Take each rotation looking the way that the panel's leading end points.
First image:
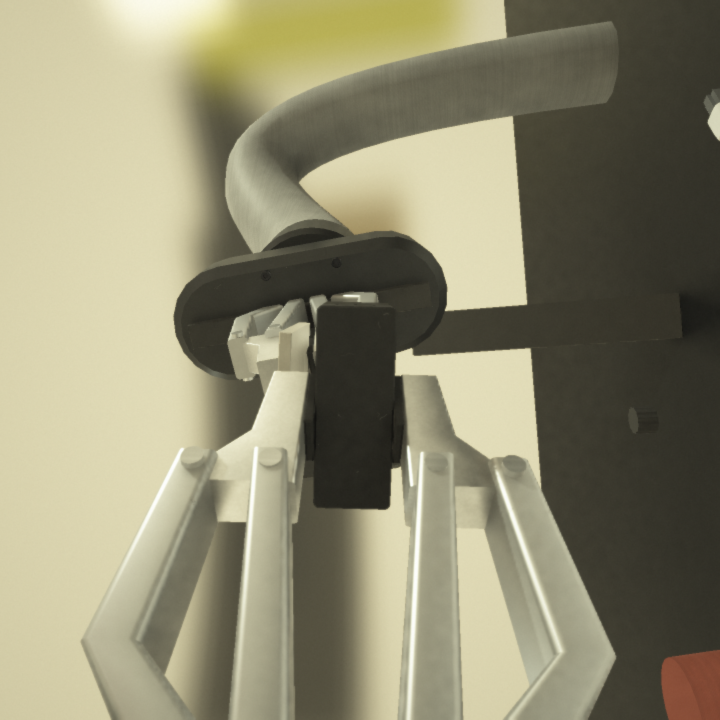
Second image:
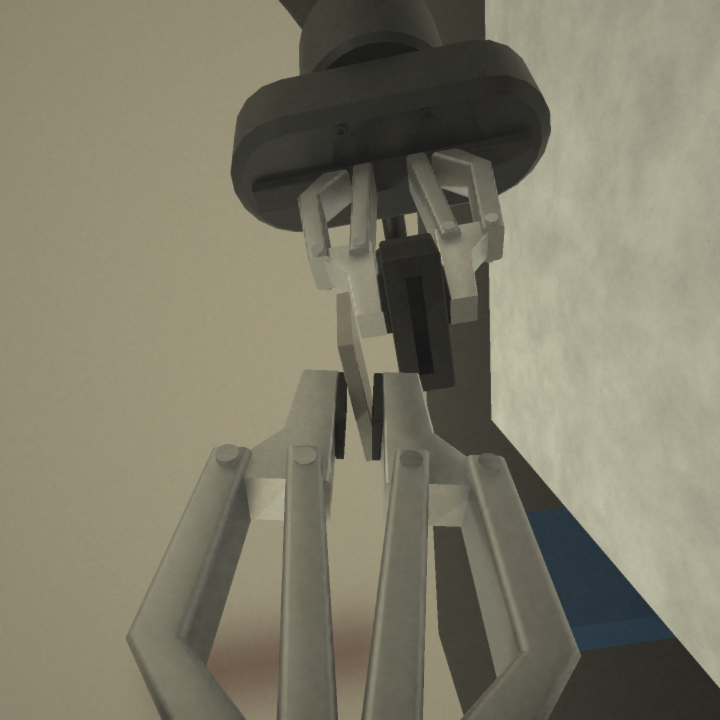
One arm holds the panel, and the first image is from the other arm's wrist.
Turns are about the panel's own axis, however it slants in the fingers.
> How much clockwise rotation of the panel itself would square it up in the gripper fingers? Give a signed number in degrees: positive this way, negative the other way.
13
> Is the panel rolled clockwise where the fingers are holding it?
no
